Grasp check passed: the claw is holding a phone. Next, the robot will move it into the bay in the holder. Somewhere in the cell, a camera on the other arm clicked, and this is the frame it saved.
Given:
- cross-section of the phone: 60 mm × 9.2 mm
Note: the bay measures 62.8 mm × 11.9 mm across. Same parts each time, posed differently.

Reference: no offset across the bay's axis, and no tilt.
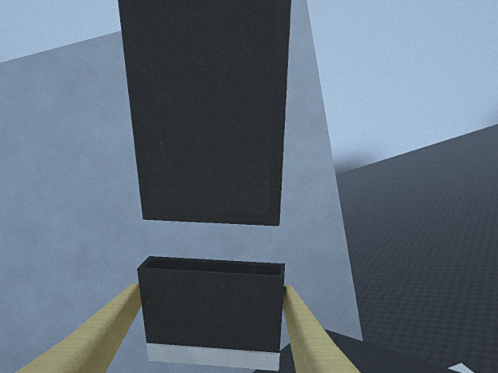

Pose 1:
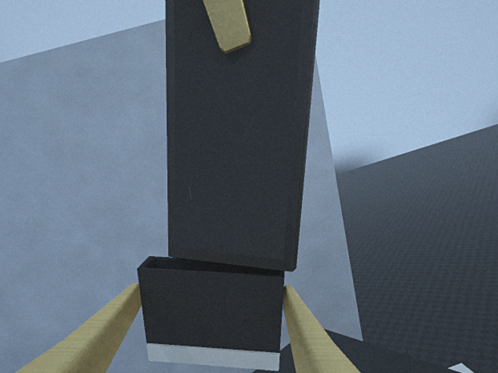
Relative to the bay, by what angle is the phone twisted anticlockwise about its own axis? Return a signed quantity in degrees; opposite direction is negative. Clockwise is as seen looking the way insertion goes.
-12
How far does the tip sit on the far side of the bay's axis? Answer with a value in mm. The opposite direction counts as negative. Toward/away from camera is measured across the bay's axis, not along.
-3.1
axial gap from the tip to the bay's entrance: 3.1 mm

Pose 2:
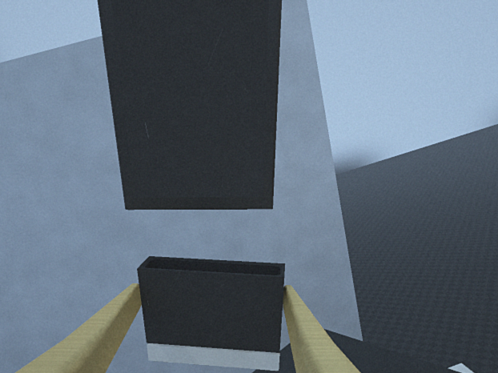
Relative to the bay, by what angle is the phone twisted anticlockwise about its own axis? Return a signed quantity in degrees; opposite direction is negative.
11
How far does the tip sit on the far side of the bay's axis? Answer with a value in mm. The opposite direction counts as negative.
-5.5
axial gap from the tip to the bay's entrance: 29.0 mm

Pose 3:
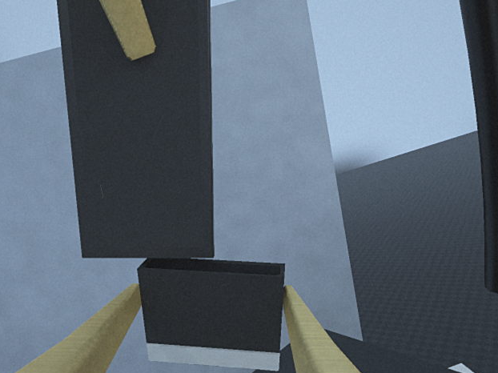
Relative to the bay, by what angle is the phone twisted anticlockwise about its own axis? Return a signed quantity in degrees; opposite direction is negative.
8
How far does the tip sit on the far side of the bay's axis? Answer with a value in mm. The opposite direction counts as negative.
8.9
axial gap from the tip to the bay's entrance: 2.8 mm

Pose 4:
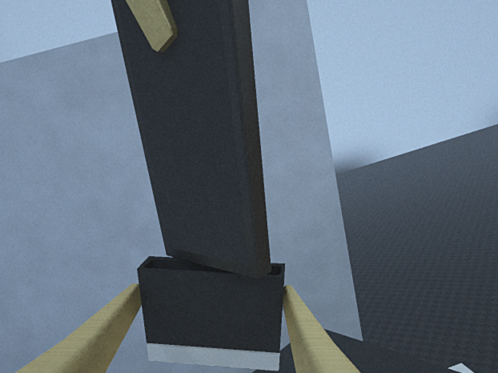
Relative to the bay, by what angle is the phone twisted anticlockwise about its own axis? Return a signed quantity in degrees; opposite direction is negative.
-34
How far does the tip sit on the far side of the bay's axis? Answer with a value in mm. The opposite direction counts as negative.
-3.2
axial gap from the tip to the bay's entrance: 3.1 mm
